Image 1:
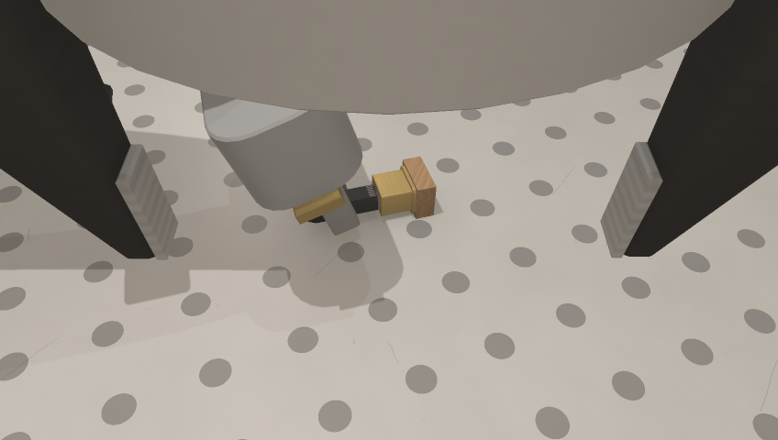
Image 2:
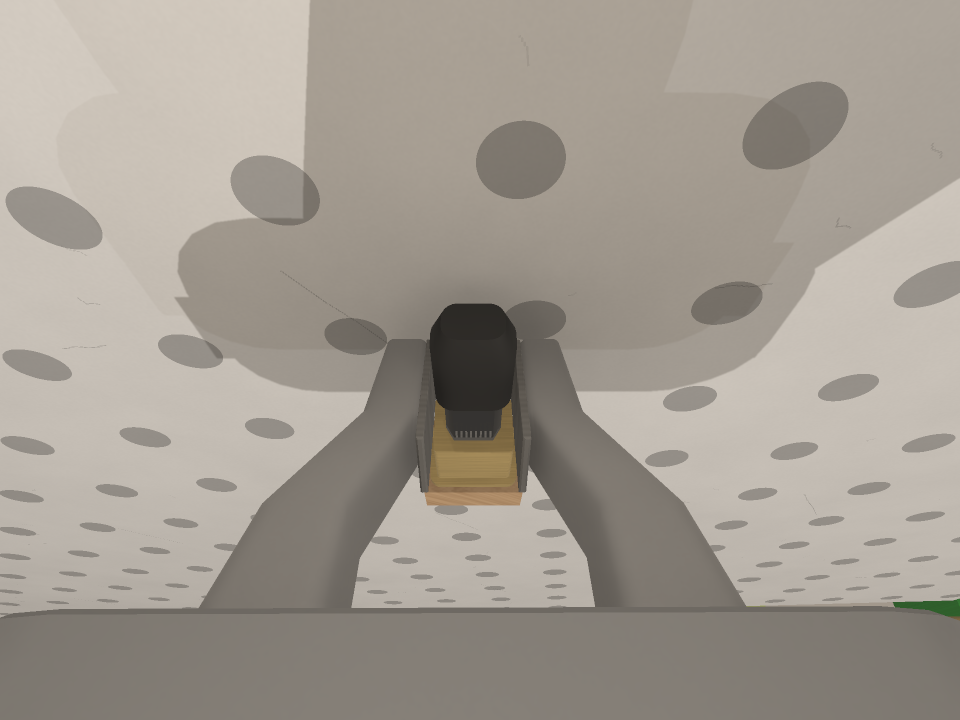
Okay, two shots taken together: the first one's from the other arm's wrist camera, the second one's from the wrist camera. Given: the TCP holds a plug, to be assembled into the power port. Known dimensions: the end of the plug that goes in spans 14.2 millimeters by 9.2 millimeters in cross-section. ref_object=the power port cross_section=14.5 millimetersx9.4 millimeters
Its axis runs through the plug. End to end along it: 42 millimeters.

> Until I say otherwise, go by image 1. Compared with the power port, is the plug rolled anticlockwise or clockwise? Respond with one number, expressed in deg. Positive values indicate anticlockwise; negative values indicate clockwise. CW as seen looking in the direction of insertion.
0.0

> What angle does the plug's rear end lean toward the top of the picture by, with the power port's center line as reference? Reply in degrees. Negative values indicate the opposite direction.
-0.1
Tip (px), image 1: x=374, y=195
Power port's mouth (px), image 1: x=376, y=195
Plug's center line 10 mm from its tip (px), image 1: x=358, y=199
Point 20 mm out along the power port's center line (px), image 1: x=343, y=202
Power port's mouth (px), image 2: x=473, y=424
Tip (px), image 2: x=473, y=421
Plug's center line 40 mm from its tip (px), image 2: x=473, y=328
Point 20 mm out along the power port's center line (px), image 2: x=473, y=384
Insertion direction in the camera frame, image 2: [-0.01, 0.56, 0.83]
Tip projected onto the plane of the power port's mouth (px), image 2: x=473, y=424
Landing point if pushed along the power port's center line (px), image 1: x=376, y=195
